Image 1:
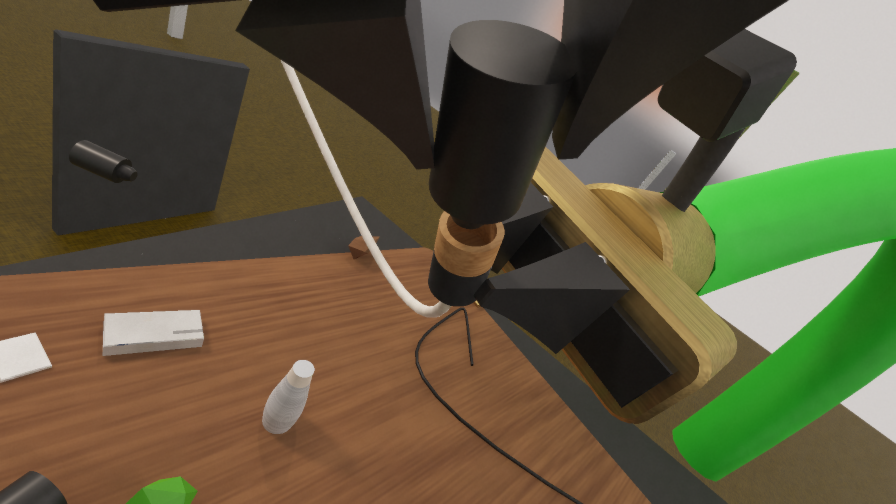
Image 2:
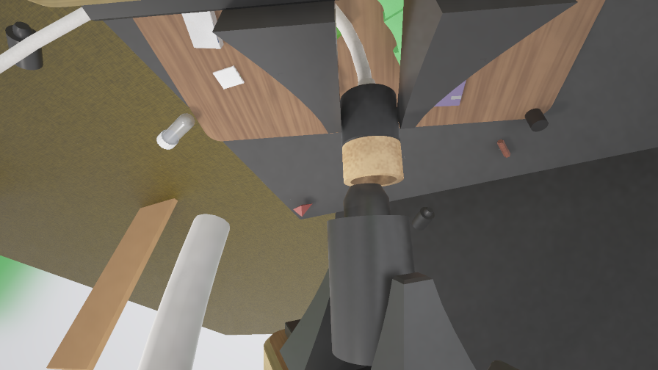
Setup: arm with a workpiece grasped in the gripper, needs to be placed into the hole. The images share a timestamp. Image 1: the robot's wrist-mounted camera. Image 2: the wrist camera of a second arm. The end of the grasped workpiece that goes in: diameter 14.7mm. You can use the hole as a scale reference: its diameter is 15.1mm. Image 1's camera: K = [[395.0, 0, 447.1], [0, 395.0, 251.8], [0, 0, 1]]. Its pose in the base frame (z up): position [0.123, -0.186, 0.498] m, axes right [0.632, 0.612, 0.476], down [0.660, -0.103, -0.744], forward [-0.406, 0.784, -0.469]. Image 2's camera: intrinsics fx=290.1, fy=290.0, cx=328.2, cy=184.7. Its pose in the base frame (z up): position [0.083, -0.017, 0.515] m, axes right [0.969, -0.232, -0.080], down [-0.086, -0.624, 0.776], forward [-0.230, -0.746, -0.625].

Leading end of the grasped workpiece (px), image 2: (365, 186)
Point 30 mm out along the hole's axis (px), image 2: (379, 276)
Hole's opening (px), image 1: (472, 226)
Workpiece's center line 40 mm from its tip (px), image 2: (374, 317)
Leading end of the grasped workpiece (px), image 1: (468, 215)
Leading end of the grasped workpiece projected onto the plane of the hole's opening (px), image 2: (364, 181)
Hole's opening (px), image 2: (373, 181)
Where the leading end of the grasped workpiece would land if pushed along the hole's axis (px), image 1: (467, 220)
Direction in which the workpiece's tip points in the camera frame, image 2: [-0.04, -0.98, 0.22]
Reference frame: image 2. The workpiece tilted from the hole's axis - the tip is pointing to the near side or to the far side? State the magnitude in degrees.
Near side, 0.4°
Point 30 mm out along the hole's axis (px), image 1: (497, 141)
